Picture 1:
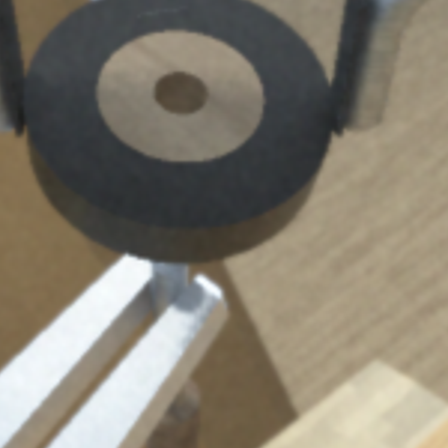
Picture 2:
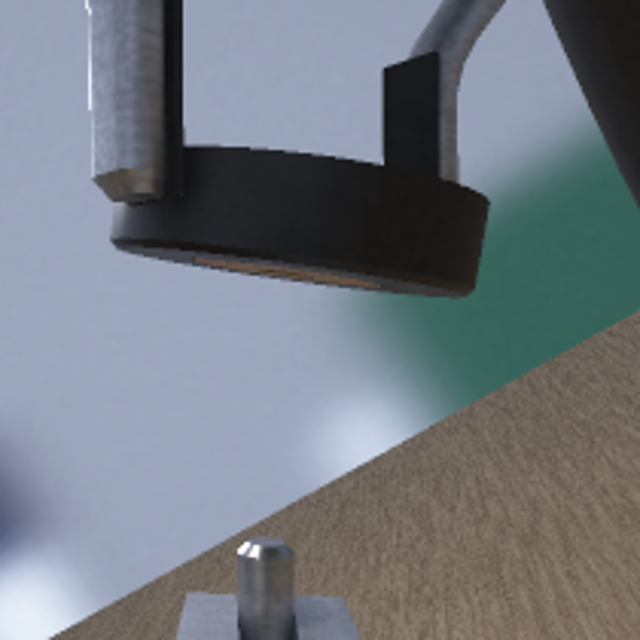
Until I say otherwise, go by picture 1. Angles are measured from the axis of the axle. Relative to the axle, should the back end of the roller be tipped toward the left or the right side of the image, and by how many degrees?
Toward the left side, 5 degrees
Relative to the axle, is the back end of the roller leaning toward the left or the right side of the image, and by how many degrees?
Toward the right side, 5 degrees
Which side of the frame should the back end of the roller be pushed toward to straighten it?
Left
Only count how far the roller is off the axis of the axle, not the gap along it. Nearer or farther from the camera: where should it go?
farther
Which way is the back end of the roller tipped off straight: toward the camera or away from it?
The back end is tipped toward the camera.
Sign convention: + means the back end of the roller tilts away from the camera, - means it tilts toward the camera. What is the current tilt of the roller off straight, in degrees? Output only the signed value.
-7
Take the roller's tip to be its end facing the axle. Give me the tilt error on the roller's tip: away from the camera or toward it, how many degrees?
Away from the camera, 7°
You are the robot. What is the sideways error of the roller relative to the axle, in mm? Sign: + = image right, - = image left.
+1.1 mm
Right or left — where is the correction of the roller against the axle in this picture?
Left
